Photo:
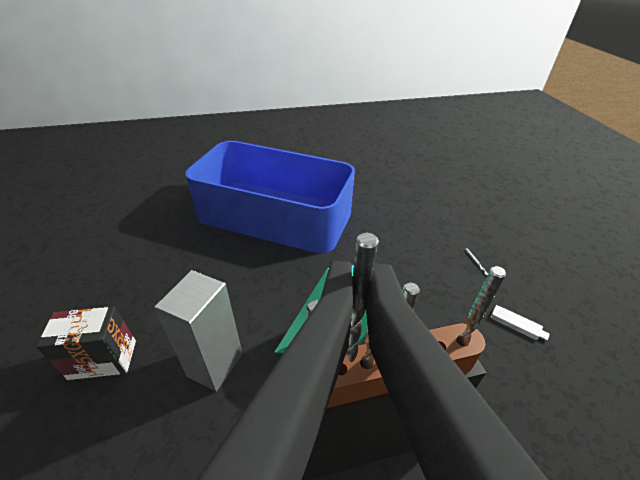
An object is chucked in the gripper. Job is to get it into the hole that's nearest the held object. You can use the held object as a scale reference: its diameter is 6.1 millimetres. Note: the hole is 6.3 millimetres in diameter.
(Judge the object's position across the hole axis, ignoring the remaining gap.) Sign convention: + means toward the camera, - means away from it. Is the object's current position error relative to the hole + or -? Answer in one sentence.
The error is +.
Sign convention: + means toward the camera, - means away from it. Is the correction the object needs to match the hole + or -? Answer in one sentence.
The correction is -.
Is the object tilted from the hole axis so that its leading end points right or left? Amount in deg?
0°
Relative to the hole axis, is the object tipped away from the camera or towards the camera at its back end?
Towards
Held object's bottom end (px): (349, 355)
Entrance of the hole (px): (340, 369)
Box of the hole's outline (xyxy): [334, 363, 347, 375]
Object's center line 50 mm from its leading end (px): (361, 279)
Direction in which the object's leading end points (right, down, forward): [-0.02, 0.69, 0.72]
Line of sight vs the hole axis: 29°
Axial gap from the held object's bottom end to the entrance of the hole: 21.5 mm
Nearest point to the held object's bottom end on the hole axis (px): (343, 343)
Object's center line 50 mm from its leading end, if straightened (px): (361, 272)
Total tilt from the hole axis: 3°
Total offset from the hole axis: 6.2 mm
